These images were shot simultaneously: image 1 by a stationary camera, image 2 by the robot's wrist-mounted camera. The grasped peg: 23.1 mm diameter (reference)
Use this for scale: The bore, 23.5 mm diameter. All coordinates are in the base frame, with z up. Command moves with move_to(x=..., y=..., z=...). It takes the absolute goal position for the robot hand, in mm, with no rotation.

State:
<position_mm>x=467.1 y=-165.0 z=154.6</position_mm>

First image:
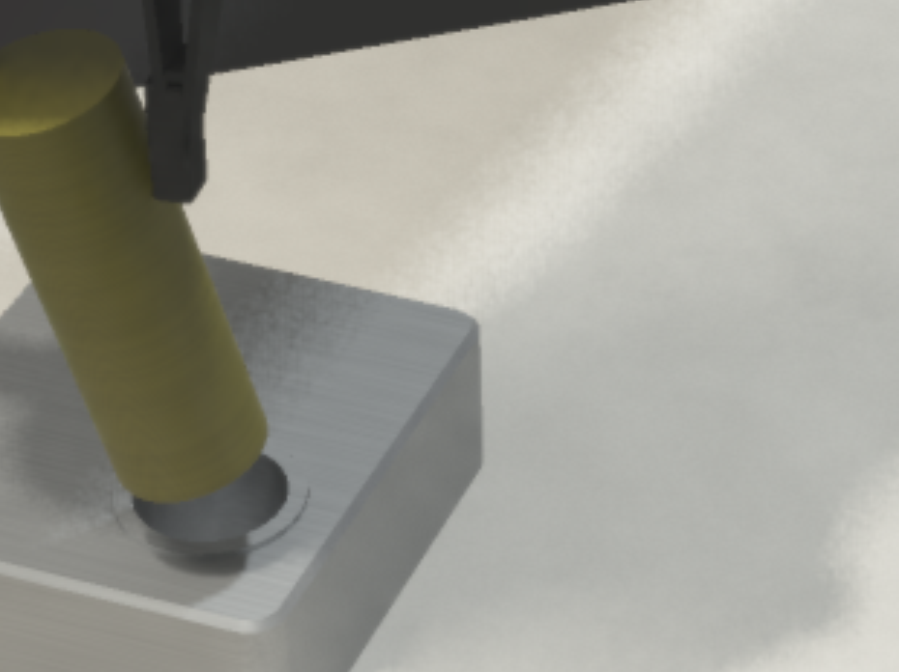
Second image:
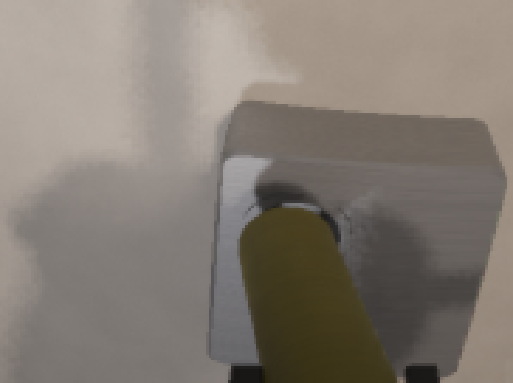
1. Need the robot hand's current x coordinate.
467.1
